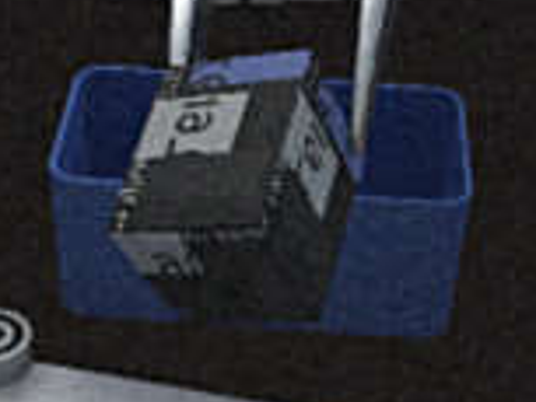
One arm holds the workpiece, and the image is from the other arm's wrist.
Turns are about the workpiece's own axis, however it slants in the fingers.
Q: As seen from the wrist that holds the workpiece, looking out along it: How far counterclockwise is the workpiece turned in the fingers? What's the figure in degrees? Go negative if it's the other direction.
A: -15.3
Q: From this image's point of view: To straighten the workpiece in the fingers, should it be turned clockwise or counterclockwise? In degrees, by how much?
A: 15.3 deg clockwise
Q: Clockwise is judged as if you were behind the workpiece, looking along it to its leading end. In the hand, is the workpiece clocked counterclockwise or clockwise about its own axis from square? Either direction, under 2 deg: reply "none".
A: clockwise
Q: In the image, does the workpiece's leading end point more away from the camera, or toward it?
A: toward
